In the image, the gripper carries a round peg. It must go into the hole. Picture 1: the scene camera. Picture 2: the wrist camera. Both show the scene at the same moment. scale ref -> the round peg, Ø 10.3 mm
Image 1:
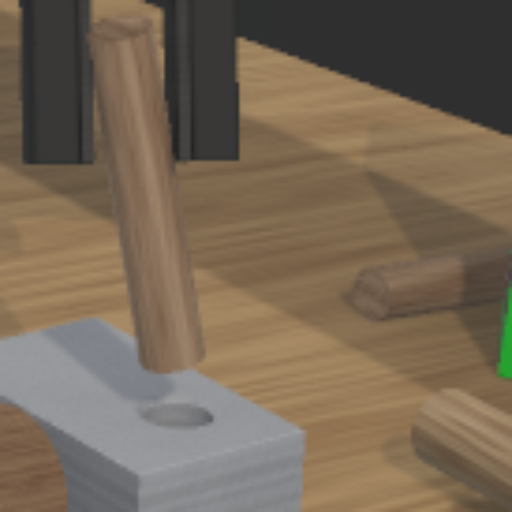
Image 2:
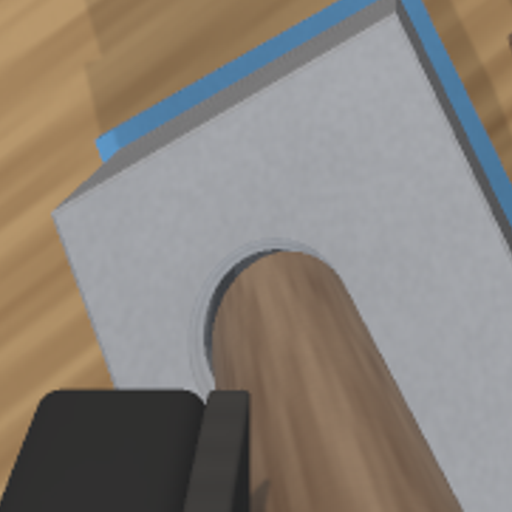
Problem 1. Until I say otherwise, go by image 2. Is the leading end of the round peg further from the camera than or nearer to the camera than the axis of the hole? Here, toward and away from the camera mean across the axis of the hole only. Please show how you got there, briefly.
Image 2: leading end at (284, 337), hole at (272, 335)
Image 1: leading end at (172, 357), hole at (178, 411)
Let g be the gap along the axis, d the offset away from image 2's camera, and s the offset to the right in image 2
s ≈ 0.9 mm
In image 2 it looks -0.2 mm out along the axis: 0.31 g + 0.95 d - 0.01 s = -0.2
In image 1 it looks 8.2 mm out along the axis: 0.92 g + 0.39 d + 0.04 s = 8.2
Solving: g = 10.4 mm, d = -3.6 mm
So: Nearer
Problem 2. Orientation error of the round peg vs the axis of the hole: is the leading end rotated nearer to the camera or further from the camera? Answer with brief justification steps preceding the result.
Leading end at (284, 337)
20 mm back along its center line: (318, 451)
If it were straight, that would be at (249, 476)
The difference has a component of 43.6 px nearer to the camera
At about 22.5 px/mm, that's 43.6 / 22.5 = 1.9 mm
Its back end leans asin(1.9 / 20) = 5° that way, so its leading end points further from the camera
So: Further
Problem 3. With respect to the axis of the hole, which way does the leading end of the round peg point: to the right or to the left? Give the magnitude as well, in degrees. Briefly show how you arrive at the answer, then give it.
Leading end at (284, 337)
20 mm back along its center line: (318, 451)
If it were straight, that would be at (249, 476)
The difference has a component of 61.6 px to the right
At about 18.56 px/mm, that's 61.6 / 18.56 = 3.3 mm
Its back end leans asin(3.3 / 20) = 9° that way, so its leading end points to the left
So: 9° left
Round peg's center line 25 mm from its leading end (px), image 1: (148, 212)
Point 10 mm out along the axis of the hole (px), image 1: (181, 352)
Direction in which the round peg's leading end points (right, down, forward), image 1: [0.17, 0.91, 0.39]
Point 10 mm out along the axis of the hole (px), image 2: (256, 389)
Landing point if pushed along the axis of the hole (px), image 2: (297, 287)
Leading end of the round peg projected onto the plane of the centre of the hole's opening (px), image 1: (169, 419)
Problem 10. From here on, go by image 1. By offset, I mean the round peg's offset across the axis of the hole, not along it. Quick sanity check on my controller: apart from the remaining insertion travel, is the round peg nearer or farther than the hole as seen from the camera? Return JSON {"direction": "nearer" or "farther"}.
{"direction": "nearer"}
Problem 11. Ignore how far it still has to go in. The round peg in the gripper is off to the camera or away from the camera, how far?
To the camera, 3.5 mm.
